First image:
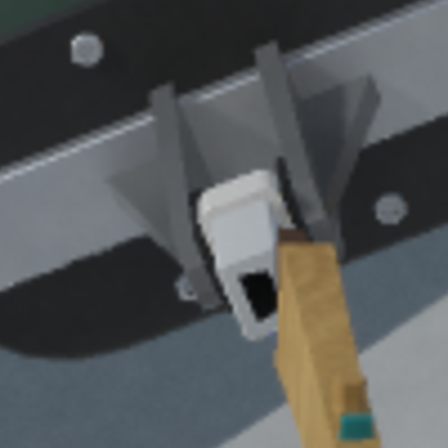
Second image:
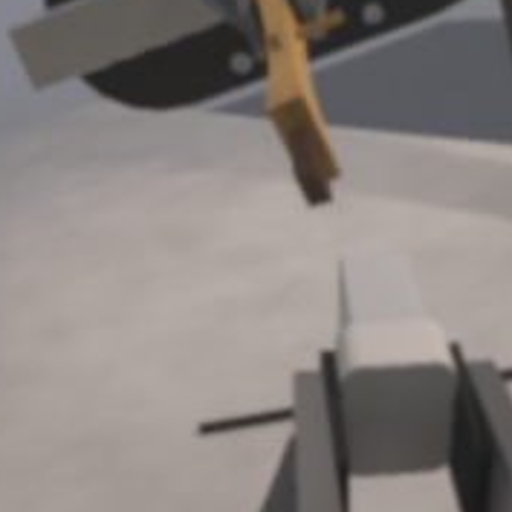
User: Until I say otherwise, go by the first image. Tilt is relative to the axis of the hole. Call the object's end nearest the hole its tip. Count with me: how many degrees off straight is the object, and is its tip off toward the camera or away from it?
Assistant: 2 degrees, toward the camera.
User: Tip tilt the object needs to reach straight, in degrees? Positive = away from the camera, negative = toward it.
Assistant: +2°
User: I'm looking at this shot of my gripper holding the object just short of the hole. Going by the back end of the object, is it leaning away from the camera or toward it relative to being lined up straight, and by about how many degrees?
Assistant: Away from the camera, 2°
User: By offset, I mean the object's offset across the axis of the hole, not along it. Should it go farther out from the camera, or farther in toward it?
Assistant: Farther out from the camera, 8.9 mm.
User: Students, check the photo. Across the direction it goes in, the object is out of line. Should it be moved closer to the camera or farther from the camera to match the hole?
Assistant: Farther
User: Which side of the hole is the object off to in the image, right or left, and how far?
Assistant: Right, 3.8 mm
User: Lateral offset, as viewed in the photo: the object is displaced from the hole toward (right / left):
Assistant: Right
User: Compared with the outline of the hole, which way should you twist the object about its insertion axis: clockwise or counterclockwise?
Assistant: Twist it counterclockwise.
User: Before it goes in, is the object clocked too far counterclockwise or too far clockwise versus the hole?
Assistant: clockwise
